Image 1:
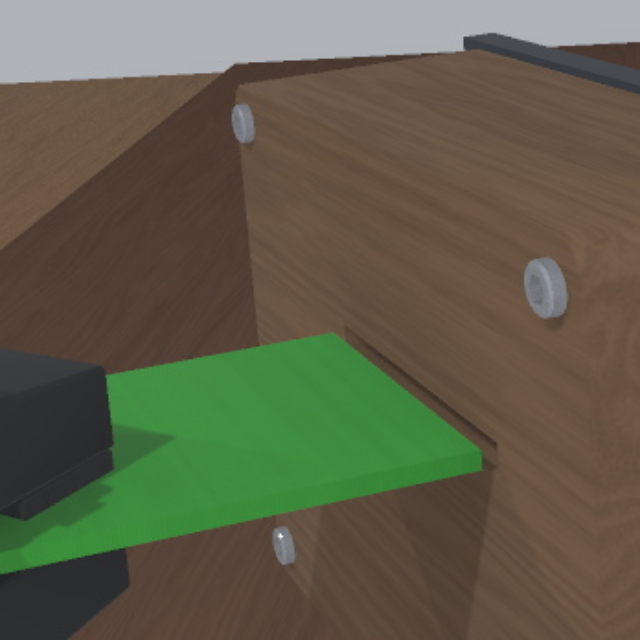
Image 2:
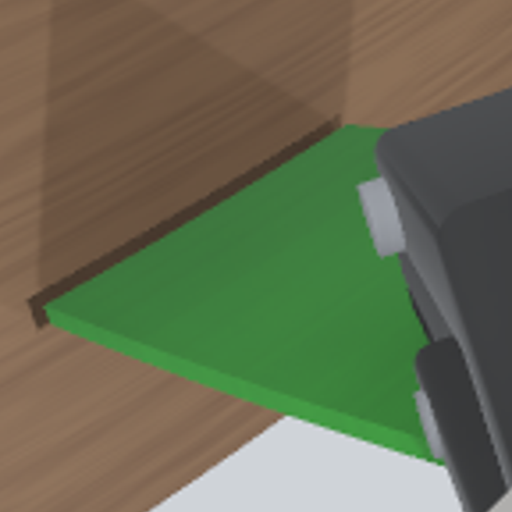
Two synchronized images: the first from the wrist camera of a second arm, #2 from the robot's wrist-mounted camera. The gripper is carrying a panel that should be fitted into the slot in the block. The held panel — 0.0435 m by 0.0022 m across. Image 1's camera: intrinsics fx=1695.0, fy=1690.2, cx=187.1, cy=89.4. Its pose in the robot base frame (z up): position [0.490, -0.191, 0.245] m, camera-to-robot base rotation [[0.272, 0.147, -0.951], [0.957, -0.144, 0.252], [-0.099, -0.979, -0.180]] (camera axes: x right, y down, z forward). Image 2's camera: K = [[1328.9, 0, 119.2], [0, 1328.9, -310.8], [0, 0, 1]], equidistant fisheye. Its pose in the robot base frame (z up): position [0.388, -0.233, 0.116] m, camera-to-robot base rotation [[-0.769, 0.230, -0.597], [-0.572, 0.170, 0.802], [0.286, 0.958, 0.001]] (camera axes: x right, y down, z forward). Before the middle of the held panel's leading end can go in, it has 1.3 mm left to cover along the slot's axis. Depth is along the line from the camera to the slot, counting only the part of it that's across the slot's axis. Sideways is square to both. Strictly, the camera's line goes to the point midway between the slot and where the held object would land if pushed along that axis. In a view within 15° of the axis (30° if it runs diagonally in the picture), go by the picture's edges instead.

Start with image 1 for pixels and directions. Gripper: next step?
It's lined up and straight, so push it straight in.
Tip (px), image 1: (401,393)
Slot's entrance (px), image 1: (412,392)
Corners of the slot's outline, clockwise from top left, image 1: (342,324), (496,444), (498,475), (344,350)
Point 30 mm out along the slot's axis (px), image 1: (165,442)
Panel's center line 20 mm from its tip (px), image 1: (239,426)
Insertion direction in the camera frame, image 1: [0.96, -0.14, 0.25]
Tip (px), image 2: (210,219)
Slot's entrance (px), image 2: (202,217)
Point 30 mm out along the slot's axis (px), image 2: (409,259)
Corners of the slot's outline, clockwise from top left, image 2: (28,299), (339,115), (347,142), (39,329)
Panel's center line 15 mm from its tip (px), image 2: (306,240)
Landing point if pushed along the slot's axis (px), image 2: (202,217)
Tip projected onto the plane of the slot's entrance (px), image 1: (412,391)
